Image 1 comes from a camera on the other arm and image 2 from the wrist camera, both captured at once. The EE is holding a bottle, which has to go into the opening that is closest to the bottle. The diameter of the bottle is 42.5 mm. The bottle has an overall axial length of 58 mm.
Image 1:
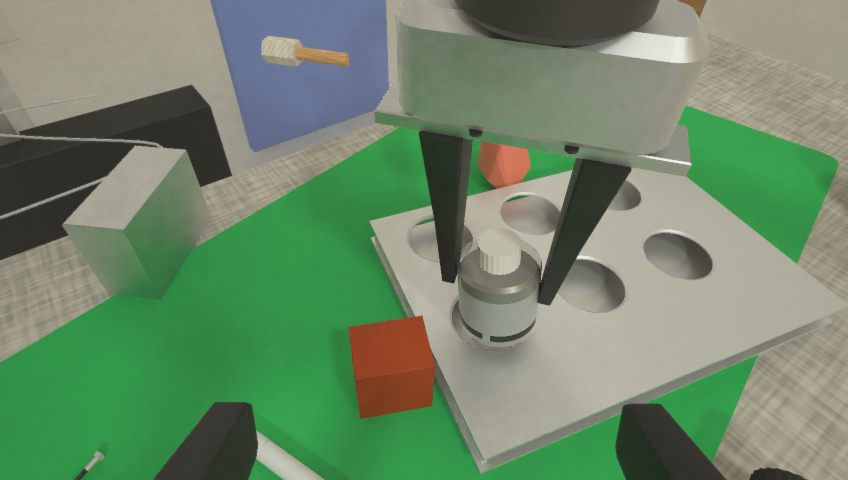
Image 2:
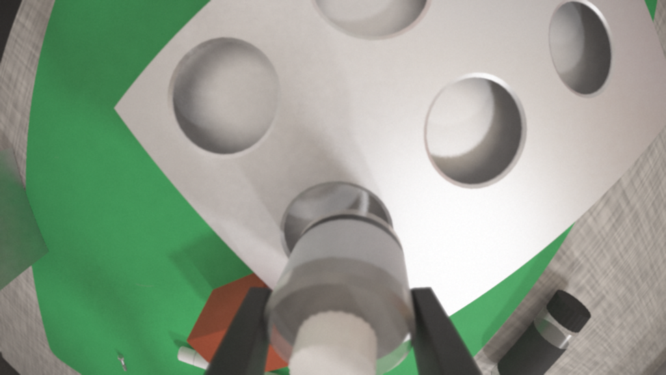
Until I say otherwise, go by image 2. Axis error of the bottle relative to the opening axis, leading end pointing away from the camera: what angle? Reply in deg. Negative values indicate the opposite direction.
2
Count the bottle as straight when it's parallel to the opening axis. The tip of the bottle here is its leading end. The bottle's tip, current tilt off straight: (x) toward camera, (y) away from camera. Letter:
y
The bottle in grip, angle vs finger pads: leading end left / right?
right
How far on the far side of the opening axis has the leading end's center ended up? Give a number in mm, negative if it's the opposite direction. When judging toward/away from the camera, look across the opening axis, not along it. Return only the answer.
6.1
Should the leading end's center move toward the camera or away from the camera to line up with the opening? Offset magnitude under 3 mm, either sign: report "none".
toward
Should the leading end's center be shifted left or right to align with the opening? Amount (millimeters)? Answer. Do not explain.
left, 4.8 mm
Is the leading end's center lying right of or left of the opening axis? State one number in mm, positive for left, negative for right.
-4.8
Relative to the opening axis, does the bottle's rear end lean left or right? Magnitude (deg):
left, 7°
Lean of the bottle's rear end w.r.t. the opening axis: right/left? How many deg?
left, 7°
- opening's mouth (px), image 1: (489, 316)
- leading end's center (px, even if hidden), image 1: (497, 318)
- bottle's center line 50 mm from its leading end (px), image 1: (499, 254)
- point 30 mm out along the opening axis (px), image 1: (495, 282)
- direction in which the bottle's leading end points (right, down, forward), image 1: [0.08, 0.75, 0.66]
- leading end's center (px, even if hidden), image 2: (349, 257)
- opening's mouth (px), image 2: (336, 236)
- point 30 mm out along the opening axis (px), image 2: (337, 278)
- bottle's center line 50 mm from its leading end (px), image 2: (335, 350)
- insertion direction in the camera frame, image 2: [0.00, -0.32, 0.95]
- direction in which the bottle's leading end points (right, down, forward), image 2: [0.12, -0.30, 0.95]
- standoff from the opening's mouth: 7.2 mm
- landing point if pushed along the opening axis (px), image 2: (349, 248)
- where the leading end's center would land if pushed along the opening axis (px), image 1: (496, 326)
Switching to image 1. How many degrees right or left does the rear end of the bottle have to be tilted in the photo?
7° right.
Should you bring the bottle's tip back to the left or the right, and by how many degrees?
The left, 7°
